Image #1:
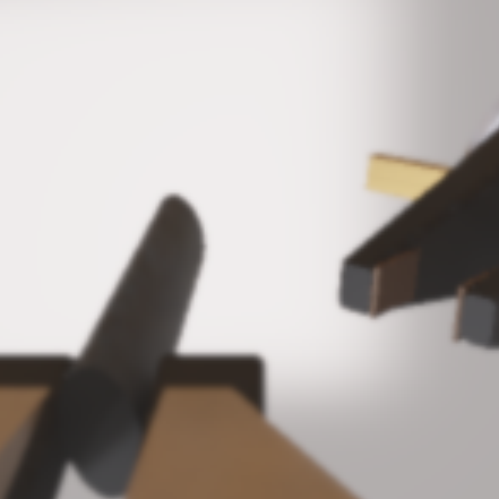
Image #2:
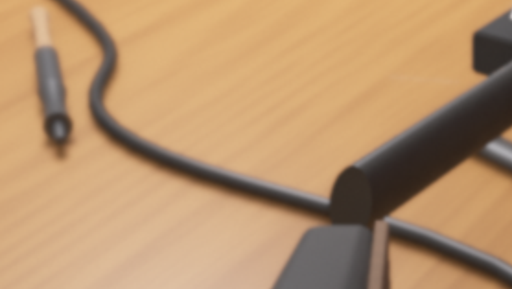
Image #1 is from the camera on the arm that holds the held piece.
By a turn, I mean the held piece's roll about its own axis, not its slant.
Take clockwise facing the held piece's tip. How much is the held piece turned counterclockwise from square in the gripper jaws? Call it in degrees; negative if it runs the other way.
-12
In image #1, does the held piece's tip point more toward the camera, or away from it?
away
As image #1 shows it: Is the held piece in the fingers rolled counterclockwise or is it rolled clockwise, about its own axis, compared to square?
counterclockwise
